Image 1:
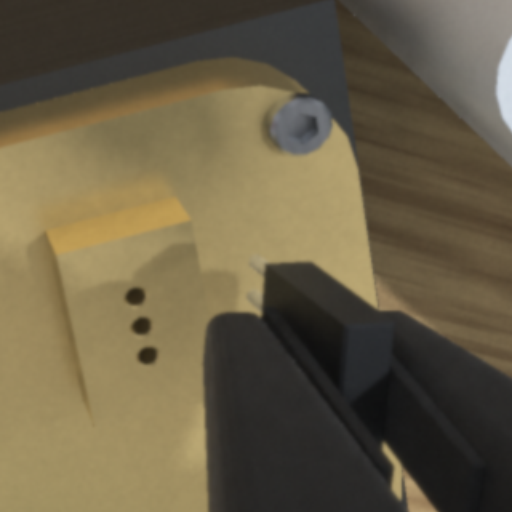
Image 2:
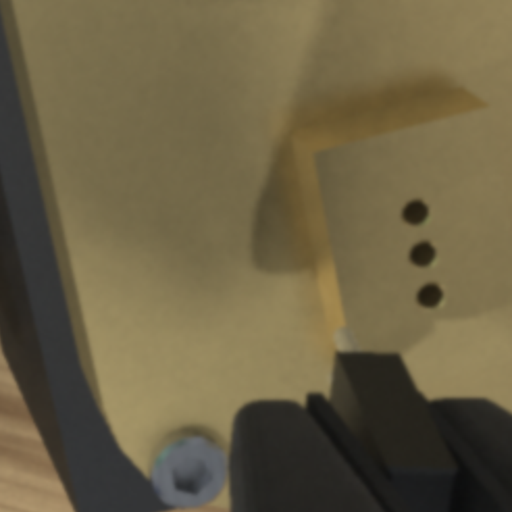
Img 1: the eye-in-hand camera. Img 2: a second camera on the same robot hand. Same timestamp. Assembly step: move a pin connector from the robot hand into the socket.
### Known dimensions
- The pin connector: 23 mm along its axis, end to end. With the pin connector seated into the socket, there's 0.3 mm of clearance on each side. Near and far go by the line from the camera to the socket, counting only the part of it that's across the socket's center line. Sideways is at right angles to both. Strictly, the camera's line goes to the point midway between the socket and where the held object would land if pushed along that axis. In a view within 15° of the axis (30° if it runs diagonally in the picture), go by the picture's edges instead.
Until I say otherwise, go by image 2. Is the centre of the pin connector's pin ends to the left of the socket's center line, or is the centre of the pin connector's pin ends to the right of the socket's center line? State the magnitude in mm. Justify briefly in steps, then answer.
Tip at [337, 377], socket at [424, 255]
Gap along the axis ≈ 7.4 mm
Pushed straight in, it lands at [307, 342]
Its miss has a component of 109.2 px to the left
Scale that way ≈ 12.72 px/mm
Offset = 109.2 / 12.72 = 8.6 mm
So: Left, 8.6 mm
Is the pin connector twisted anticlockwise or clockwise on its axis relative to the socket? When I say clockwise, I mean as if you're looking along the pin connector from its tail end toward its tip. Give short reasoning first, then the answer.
Across its tip, its midline runs from [328, 377] to [345, 377]
Matched to the socket, that would run from [328, 379] to [345, 375]
So it's rolled about 15° clockwise
So: Clockwise
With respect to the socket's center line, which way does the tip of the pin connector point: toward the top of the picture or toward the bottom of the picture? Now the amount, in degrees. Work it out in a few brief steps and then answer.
Tip at [337, 377]
10 mm back along its center line: [366, 444]
If it were straight, that would be at [381, 430]
The difference has a component of 14.7 px toward the bottom of the picture
At about 13.26 px/mm, that's 14.7 / 13.26 = 1.1 mm
Its tail end leans asin(1.1 / 10) = 6° that way, so its tip points toward the top of the picture
So: Up, 6°
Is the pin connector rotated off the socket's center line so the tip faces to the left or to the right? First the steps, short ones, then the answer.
Tip at [337, 377]
10 mm back along its center line: [366, 444]
If it were straight, that would be at [381, 430]
The difference has a component of 13.2 px to the left
At about 14.03 px/mm, that's 13.2 / 14.03 = 0.9 mm
Its tail end leans asin(0.9 / 10) = 5° that way, so its tip points to the right
So: Right
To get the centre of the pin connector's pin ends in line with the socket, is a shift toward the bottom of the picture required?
No
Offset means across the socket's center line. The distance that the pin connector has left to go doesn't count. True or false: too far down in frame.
True
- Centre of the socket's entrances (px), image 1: [142, 327]
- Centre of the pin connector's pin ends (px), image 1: [252, 295]
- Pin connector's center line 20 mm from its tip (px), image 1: [347, 374]
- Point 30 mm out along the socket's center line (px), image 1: [227, 489]
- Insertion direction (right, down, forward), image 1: [-0.08, -0.35, 0.93]
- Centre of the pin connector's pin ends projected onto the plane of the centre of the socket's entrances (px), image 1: [230, 263]
